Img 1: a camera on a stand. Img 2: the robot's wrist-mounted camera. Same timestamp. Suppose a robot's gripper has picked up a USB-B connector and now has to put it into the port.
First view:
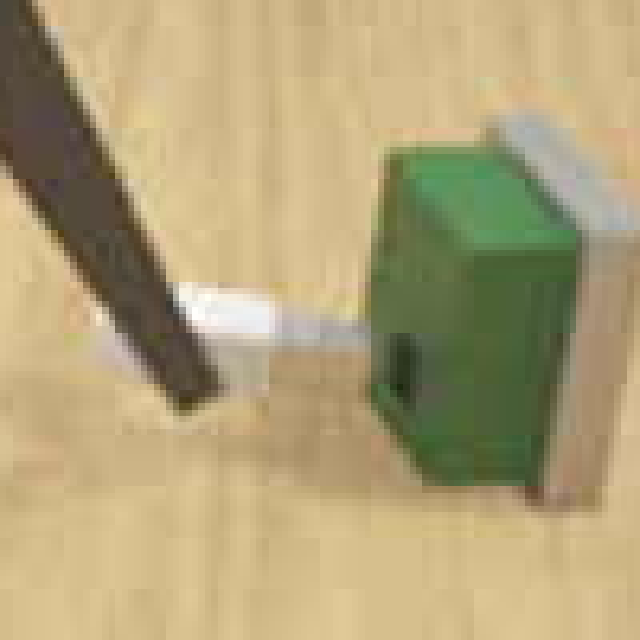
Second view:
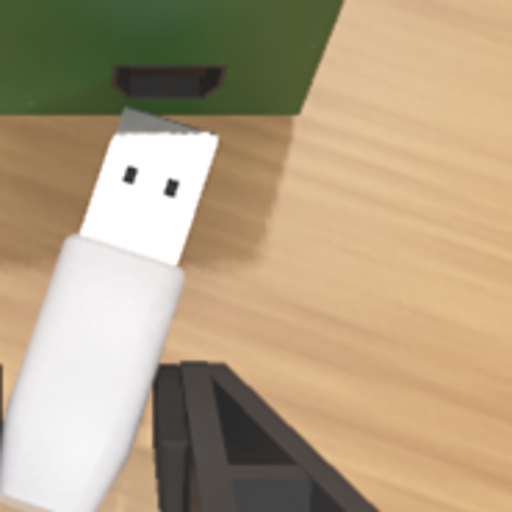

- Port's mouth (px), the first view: [405, 372]
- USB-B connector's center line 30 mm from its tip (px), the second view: [56, 470]
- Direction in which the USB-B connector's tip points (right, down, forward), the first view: [0.99, 0.12, 0.01]
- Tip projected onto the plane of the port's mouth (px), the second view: [168, 76]
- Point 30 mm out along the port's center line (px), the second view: [172, 429]
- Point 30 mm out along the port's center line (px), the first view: [172, 383]
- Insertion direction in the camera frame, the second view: [0.00, -0.96, 0.27]
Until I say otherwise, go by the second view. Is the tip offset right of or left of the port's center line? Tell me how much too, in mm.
Right, 0.1 mm
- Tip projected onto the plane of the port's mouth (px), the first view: [406, 362]
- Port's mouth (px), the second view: [167, 81]
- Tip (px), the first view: [368, 363]
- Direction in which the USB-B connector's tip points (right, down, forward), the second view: [0.32, -0.91, 0.27]
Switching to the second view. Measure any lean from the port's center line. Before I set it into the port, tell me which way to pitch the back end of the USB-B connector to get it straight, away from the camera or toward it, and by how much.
Away from the camera by 2°
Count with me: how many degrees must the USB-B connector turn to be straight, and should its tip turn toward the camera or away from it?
2 degrees, toward the camera.
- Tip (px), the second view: [169, 133]
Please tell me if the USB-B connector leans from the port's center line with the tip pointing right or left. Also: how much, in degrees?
Right, 18°
